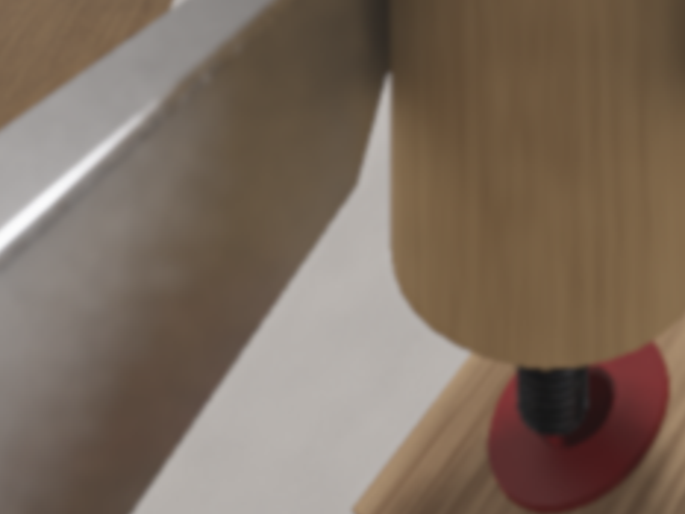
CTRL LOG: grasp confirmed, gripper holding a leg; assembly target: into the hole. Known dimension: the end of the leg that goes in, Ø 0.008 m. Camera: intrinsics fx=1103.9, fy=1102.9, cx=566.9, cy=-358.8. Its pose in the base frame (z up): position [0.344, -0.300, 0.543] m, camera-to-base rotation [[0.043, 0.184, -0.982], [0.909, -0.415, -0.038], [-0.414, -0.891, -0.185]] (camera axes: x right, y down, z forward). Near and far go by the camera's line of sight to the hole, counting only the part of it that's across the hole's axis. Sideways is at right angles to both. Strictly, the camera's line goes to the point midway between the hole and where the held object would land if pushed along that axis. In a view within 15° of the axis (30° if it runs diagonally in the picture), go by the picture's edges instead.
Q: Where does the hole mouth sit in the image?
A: [575, 405]
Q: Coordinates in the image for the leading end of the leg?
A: [552, 406]
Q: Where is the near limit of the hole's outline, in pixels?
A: [590, 432]
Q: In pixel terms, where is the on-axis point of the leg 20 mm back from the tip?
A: [551, 248]
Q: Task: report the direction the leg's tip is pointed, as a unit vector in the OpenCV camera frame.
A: [0.00, 0.98, 0.20]
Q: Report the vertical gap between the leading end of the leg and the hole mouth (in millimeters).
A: 2
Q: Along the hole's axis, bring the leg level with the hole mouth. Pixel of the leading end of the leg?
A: [558, 418]
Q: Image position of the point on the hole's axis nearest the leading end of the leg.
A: [569, 393]
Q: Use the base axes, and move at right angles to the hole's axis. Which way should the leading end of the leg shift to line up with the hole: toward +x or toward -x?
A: -x
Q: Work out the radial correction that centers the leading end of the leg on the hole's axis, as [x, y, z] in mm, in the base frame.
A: [-0.7, 2.1, 0.0]
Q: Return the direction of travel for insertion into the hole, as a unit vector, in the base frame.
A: [0.00, 0.00, -1.00]
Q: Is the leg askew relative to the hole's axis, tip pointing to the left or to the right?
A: Left
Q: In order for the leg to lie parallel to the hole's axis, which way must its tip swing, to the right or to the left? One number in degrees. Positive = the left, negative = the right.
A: -22
